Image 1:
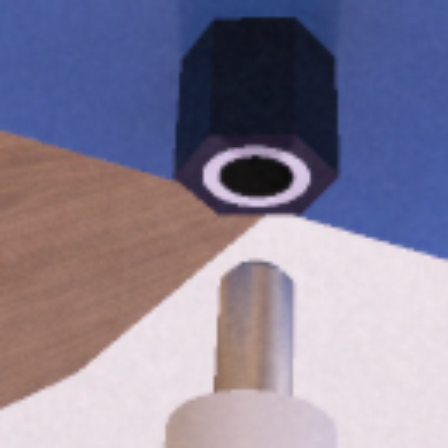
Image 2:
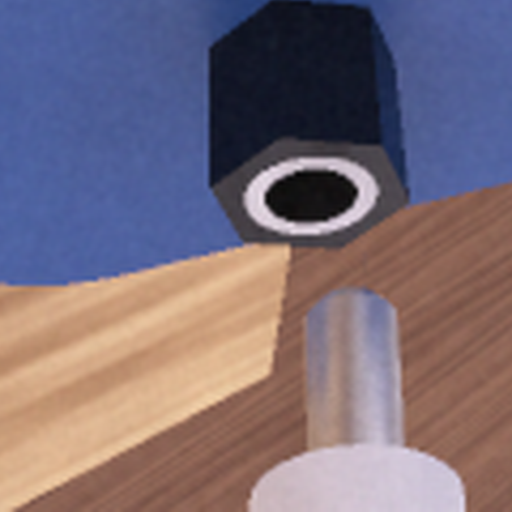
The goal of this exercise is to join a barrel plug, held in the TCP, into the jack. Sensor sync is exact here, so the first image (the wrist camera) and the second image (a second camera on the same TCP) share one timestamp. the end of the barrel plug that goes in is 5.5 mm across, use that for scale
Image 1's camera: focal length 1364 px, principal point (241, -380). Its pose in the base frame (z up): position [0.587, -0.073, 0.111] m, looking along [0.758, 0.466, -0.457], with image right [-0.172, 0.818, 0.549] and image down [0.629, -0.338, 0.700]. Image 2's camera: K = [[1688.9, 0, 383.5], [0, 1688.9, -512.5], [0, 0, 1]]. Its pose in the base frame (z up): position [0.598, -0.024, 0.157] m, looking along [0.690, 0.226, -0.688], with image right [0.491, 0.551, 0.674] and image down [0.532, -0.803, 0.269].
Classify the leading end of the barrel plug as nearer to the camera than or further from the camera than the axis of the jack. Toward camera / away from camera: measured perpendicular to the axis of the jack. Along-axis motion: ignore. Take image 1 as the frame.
further
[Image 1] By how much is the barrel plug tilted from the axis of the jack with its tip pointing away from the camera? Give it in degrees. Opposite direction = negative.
2
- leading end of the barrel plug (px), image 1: (257, 274)
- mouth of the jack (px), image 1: (256, 176)
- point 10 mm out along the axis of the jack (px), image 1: (254, 308)
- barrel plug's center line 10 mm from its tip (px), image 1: (252, 417)
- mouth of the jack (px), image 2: (311, 195)
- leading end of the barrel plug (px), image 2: (351, 305)
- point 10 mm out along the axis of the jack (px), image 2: (320, 354)
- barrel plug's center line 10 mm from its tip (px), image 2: (356, 479)
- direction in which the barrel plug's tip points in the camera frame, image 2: [-0.05, -0.56, 0.83]
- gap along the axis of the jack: 6 mm
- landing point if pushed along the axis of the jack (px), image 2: (344, 211)
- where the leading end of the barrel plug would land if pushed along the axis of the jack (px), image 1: (258, 196)
